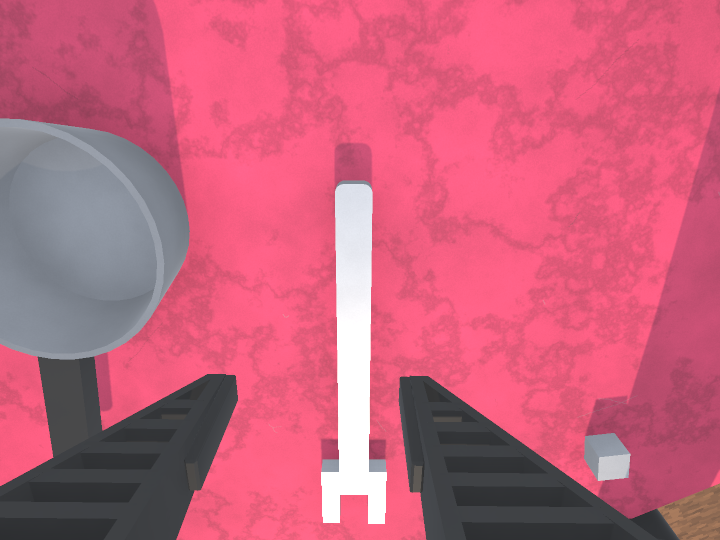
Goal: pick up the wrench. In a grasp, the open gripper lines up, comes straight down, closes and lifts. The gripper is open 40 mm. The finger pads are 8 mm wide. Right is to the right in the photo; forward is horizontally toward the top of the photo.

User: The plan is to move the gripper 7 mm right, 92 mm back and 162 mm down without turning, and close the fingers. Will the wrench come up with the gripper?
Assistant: Yes

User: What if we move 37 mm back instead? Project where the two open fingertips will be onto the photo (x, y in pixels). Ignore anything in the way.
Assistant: [250, 500] and [395, 502]

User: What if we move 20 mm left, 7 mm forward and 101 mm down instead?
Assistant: [249, 241] and [338, 242]

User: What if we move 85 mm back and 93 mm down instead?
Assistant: [300, 422] and [379, 423]

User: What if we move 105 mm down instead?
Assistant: [295, 253] and [381, 254]

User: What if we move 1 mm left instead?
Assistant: [235, 385] and [396, 387]

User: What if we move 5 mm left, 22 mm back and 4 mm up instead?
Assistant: [221, 467] and [377, 469]

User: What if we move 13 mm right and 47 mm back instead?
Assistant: [298, 528] and [439, 529]

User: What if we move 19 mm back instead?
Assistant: [244, 449] and [396, 450]
